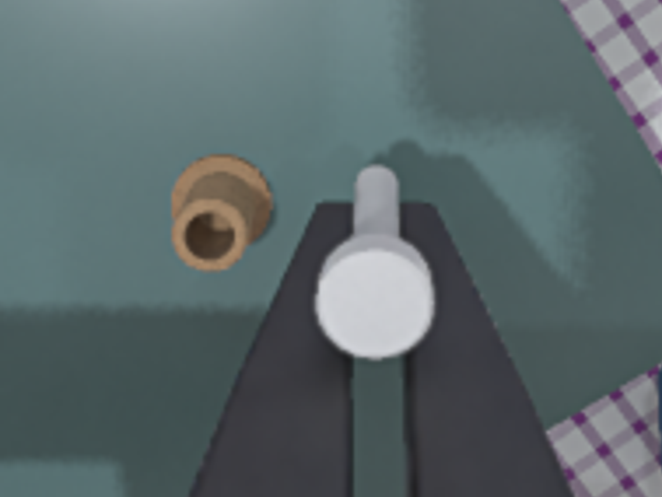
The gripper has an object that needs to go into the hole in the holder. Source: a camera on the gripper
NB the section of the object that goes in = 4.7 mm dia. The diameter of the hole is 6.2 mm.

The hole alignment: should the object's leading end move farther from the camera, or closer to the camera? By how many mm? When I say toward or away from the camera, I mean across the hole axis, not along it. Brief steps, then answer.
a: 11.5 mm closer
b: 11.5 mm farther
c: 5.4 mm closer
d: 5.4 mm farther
Tip at [376, 185], hole at [209, 236]
Gap along the axis ≈ 8.3 mm
Pushed straight in, it lands at [374, 167]
Its miss has a component of 92.1 px closer to the camera
Scale that way ≈ 7.99 px/mm
Offset = 92.1 / 7.99 = 11.5 mm
=> b

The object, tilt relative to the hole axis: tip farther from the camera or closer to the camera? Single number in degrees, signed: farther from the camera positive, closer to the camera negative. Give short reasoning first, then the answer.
If it were straight, the object would be seen about 16° from end-on
It's seen about 19° from end-on
Its tail end leans 19 - 16 = 3° farther from the camera, so its tip points closer to the camera
=> -3
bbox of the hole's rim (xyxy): [183, 212, 234, 260]
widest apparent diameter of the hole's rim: 51 px
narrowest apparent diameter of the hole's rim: 48 px
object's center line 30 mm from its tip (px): [375, 300]
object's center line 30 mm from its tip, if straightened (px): [387, 278]
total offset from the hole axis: 21.8 mm
